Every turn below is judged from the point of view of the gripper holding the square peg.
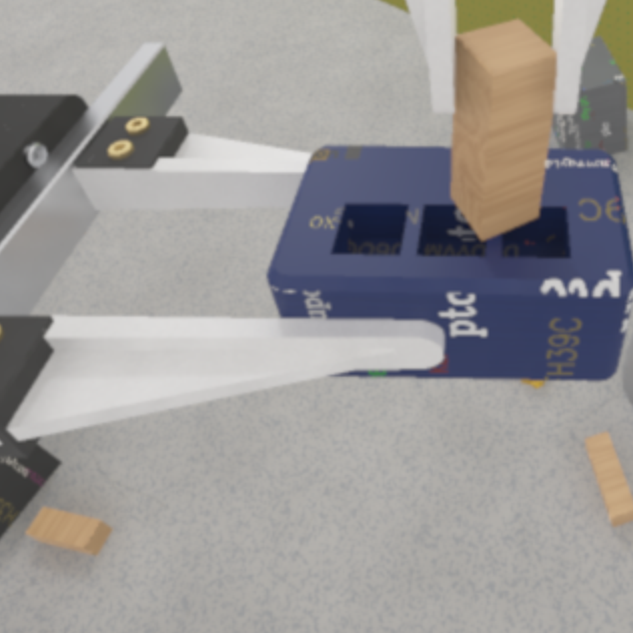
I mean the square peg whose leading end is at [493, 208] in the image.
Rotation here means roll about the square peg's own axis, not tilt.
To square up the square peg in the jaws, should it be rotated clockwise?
yes

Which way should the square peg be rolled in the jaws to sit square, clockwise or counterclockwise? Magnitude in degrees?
clockwise, 30.8°
